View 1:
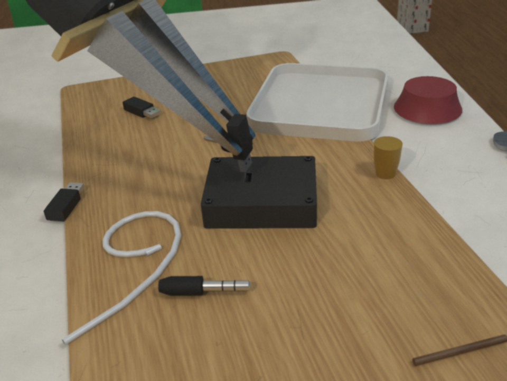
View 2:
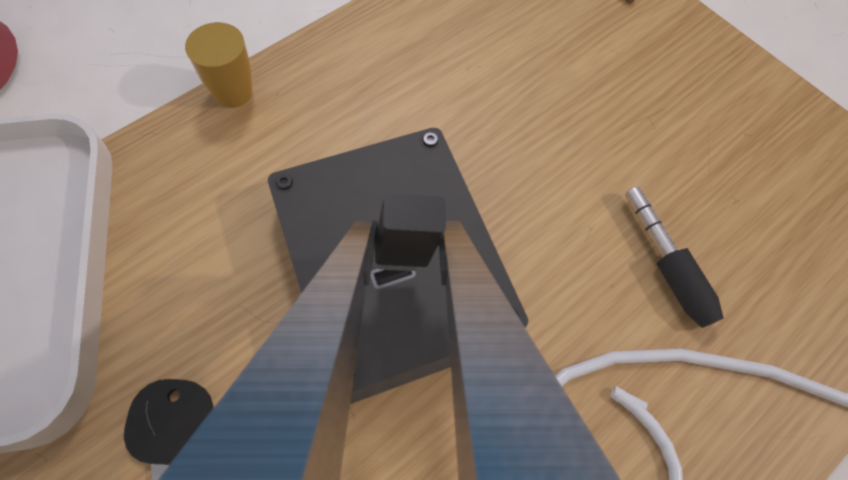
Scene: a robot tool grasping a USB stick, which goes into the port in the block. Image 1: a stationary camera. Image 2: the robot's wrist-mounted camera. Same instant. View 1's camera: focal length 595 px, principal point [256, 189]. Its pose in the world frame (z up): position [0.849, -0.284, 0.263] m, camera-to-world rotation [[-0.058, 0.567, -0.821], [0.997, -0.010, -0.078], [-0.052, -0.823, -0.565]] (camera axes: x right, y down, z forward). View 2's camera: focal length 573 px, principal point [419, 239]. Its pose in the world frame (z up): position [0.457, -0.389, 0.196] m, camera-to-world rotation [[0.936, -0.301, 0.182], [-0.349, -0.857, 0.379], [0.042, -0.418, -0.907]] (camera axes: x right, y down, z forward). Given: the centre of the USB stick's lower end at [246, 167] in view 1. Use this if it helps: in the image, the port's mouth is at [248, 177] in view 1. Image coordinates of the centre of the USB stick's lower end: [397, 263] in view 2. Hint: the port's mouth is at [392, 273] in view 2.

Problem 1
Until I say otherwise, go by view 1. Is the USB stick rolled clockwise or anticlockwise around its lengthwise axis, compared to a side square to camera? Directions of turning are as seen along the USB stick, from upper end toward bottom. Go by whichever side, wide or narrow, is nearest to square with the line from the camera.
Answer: clockwise
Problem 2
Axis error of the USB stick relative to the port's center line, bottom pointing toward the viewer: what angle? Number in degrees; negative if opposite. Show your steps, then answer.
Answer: Bottom at [246, 167]
30 mm back along its center line: [239, 133]
If it were straight, that would be at [243, 131]
The difference has a component of 1.1 px toward the viewer
At about 0.69 px/mm, that's 1.1 / 0.69 = 1.6 mm
Its upper end leans asin(1.6 / 30) = 3° that way, so its bottom points away from the viewer
Final answer: -3
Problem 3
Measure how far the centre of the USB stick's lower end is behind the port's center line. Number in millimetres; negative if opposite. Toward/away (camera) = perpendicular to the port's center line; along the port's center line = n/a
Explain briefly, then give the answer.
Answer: View 1: bottom at [246, 167], port at [248, 177]
View 2: bottom at [397, 263], port at [392, 273]
Let g be the gap along the axis, d the offset away from view 1's camera, and s the offset to the right in view 1
s ≈ -1.0 mm
In view 1 it looks 7.6 mm out along the axis: 0.84 g + 0.55 d = 7.6
In view 2 it looks 1.5 mm across the axis (right is positive): -0.9 d - 0.43 s = 1.5
Solving: g = 9.8 mm, d = -1.2 mm
Final answer: -1.2
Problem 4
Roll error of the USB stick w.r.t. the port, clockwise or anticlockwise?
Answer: clockwise
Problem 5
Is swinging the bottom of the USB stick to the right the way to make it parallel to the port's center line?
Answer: no
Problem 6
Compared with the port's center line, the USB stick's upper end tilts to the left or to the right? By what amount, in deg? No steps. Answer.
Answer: left, 6°
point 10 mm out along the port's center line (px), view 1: [247, 166]
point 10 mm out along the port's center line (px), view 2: [392, 262]
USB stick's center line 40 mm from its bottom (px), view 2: [414, 213]
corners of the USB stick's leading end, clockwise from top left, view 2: [378, 255], [416, 257], [416, 271], [378, 269]
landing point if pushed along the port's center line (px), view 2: [397, 275]
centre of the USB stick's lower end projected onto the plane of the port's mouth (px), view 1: [247, 178]
